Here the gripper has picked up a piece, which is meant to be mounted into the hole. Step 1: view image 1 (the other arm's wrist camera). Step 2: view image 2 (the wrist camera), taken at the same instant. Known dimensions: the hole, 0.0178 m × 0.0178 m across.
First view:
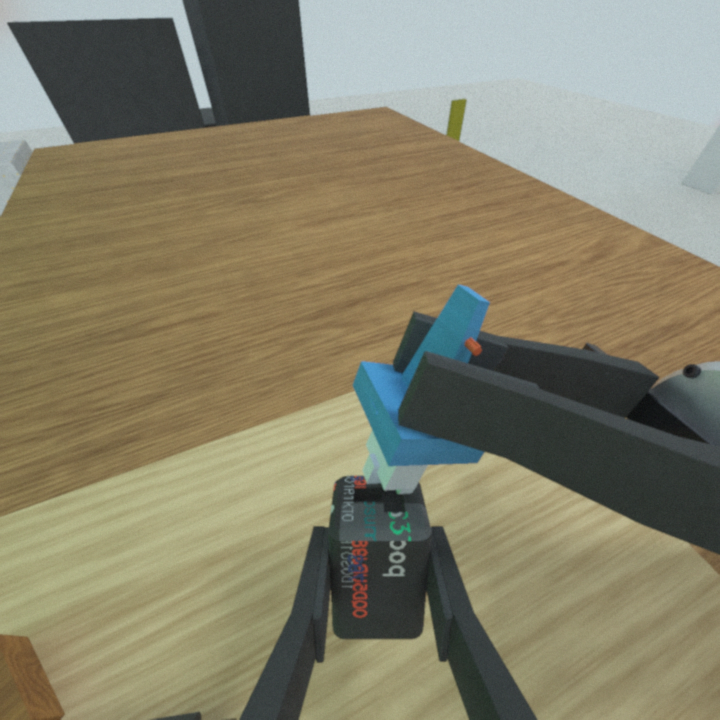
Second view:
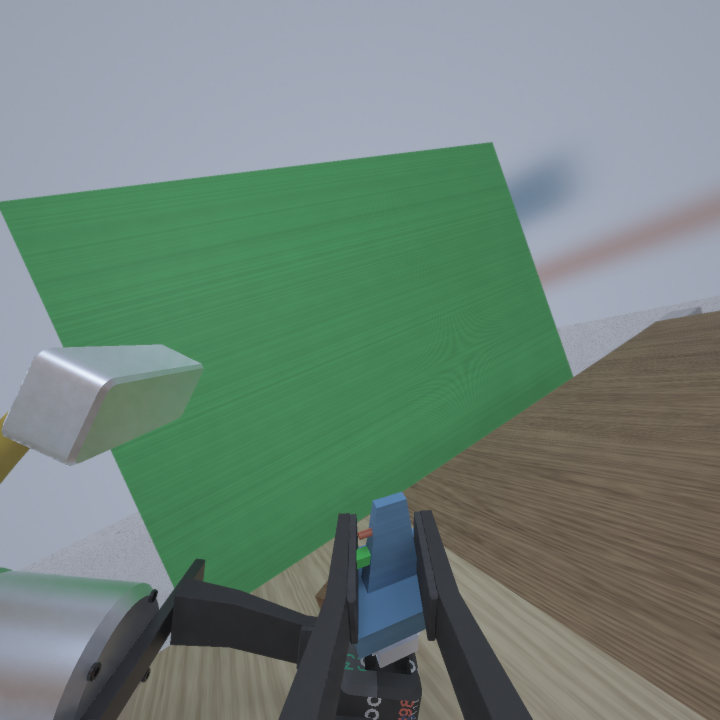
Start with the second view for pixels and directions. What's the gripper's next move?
Swing the piece's back end 6° to the right and 20° away from the viewer, pivoting on its tip. Turn it 20° clockwise, as seen from its back end. Shift the piece 1 mm to the left and 2 mm away from the viewer. Then push it straight in.
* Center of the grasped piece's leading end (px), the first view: (383, 476)
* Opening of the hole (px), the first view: (378, 494)
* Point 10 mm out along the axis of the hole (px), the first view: (378, 470)
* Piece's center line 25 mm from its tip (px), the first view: (409, 424)
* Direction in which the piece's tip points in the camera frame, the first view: [-0.30, 0.83, 0.47]
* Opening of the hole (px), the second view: (386, 650)
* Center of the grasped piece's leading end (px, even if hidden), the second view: (390, 638)
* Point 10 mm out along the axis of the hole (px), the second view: (389, 627)
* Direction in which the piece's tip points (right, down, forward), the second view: [0.03, 0.93, 0.37]
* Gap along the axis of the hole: 7 mm
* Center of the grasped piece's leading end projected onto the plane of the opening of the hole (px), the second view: (388, 655)
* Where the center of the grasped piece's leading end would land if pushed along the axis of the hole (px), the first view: (383, 493)
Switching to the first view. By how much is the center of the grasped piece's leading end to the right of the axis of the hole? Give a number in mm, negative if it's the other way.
2
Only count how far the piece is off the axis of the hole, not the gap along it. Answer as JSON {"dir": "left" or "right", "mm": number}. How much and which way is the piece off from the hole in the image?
{"dir": "right", "mm": 2}
